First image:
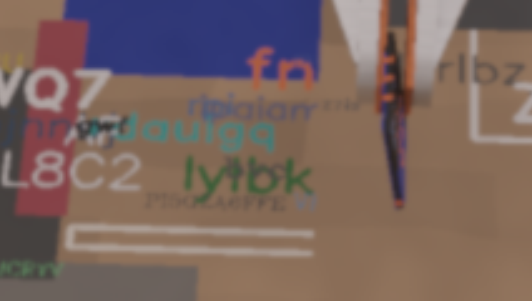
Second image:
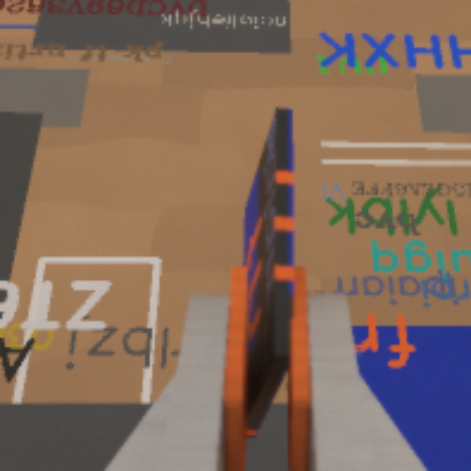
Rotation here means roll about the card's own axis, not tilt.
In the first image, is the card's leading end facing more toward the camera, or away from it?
Toward
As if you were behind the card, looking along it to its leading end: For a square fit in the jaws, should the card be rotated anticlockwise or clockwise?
Anticlockwise
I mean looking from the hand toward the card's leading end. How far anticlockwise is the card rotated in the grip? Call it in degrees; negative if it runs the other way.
-10
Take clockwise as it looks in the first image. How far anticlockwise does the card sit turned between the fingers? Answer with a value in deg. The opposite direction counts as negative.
10
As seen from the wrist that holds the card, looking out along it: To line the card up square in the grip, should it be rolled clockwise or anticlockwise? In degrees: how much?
Anticlockwise, 10°
